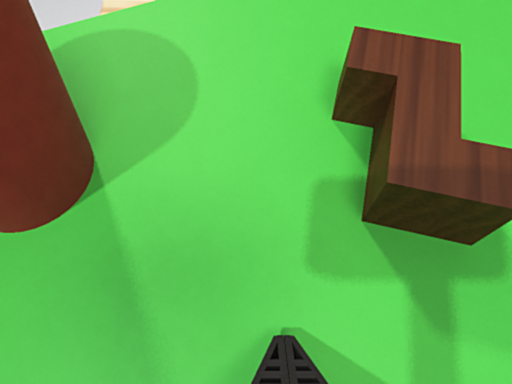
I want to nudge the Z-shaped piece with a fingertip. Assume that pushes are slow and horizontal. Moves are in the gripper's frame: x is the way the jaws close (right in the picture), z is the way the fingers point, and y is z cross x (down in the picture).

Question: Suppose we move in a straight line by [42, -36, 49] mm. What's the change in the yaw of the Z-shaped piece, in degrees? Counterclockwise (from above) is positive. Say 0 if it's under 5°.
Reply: 0

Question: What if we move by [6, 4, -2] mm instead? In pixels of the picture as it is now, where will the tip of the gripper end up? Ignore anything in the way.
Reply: [300, 354]
